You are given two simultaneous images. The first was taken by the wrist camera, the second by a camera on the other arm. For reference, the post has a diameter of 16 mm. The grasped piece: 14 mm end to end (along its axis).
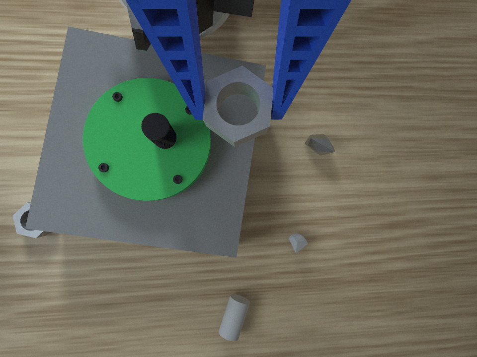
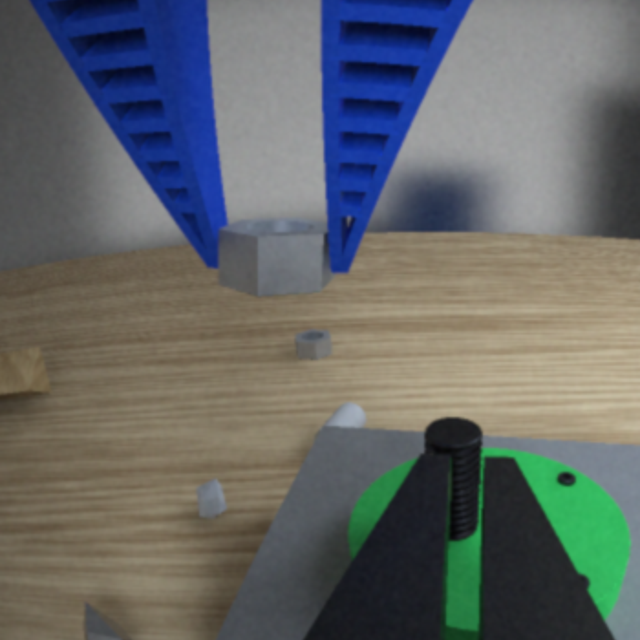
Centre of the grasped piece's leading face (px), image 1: [238, 113]
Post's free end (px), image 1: [155, 125]
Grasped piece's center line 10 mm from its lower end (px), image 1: [238, 106]
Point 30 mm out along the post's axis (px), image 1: [141, 109]
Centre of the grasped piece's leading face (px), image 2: [278, 281]
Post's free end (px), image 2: [453, 430]
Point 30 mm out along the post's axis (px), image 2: [456, 323]
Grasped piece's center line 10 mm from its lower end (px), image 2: [279, 240]
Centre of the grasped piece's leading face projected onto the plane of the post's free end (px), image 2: [293, 426]
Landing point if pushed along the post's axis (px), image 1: [231, 134]
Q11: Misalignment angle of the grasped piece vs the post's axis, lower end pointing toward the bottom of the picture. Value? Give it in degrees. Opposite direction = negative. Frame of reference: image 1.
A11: -2
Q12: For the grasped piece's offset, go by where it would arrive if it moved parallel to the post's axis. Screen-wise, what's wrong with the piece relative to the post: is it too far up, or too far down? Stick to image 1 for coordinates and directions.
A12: It's too far down on the screen.
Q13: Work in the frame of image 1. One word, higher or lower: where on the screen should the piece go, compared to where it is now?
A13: higher
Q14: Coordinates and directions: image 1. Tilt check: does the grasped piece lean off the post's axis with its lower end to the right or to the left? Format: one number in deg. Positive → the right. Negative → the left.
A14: 5
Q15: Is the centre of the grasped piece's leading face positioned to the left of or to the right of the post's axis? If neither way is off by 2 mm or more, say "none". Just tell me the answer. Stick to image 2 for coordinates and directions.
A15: Left
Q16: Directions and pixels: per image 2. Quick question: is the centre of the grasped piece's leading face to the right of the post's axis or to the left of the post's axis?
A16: Left
